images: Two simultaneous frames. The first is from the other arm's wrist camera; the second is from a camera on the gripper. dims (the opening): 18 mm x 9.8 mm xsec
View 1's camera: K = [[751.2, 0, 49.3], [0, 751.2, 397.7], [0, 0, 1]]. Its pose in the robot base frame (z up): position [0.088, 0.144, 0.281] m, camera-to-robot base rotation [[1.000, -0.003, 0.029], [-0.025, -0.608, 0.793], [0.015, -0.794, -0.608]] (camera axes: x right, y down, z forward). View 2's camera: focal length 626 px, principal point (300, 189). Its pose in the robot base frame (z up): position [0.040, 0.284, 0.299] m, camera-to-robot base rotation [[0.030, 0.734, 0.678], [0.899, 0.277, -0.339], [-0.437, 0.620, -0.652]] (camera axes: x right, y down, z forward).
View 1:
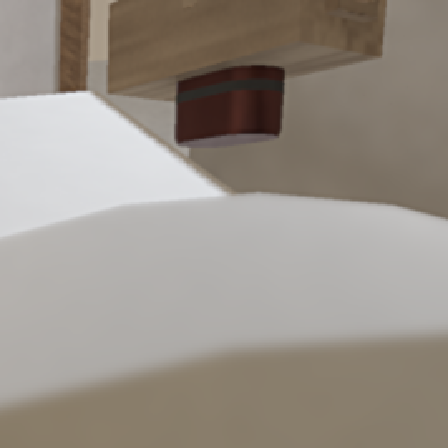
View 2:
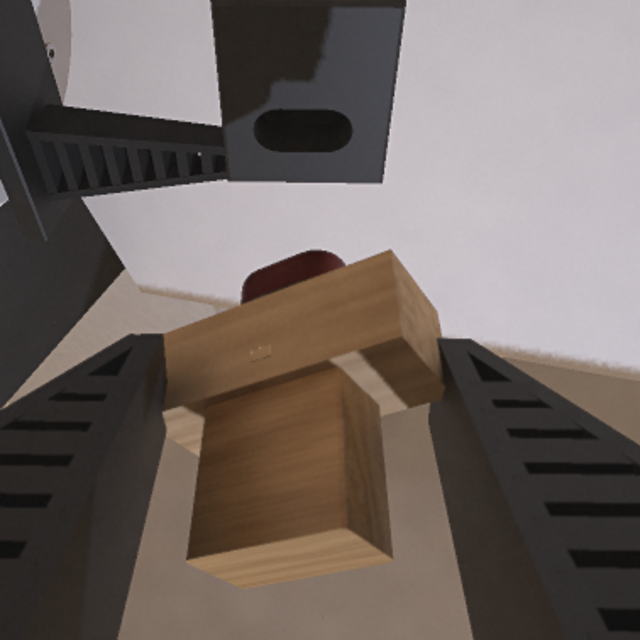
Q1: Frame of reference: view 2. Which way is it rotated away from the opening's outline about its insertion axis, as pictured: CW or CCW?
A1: CCW

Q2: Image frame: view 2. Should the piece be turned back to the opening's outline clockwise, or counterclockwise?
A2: clockwise

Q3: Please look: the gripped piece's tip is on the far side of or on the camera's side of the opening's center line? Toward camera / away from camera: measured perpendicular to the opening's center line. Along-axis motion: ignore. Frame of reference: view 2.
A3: far side

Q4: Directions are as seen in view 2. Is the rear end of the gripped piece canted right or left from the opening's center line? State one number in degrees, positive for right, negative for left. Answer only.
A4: 0

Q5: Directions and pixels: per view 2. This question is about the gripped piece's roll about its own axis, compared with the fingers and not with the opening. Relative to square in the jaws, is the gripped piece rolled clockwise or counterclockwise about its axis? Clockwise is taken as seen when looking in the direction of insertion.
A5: counterclockwise
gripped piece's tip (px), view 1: (225, 141)
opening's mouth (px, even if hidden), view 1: (163, 325)
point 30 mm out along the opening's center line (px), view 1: (170, 122)
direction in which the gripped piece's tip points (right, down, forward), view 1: [0.00, 0.98, 0.21]
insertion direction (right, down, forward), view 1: [0.00, 0.98, 0.21]
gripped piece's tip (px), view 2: (294, 277)
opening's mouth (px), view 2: (302, 131)
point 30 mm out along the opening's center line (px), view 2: (301, 257)
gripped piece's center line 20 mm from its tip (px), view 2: (292, 394)
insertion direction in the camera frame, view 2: [0.01, -0.68, 0.73]
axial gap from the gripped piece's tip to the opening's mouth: 27.3 mm
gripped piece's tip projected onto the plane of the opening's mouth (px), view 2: (297, 165)
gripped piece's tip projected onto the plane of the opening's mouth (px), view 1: (216, 326)
